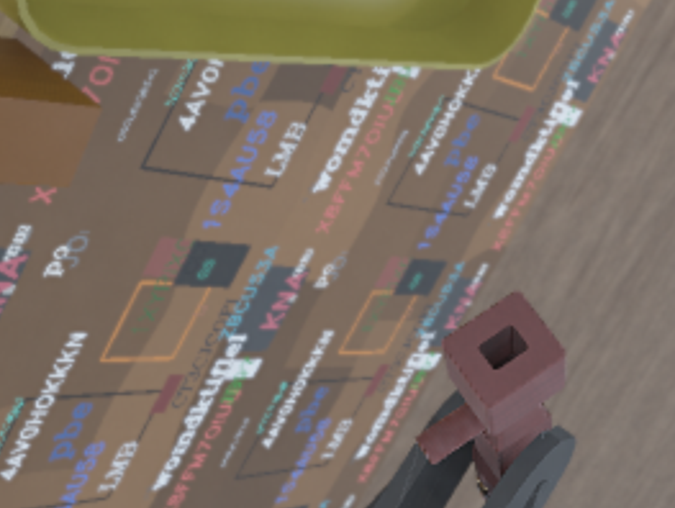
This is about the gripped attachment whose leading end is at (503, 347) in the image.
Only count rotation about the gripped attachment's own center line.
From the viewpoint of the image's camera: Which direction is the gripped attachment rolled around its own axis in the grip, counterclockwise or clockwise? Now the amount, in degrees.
17° clockwise
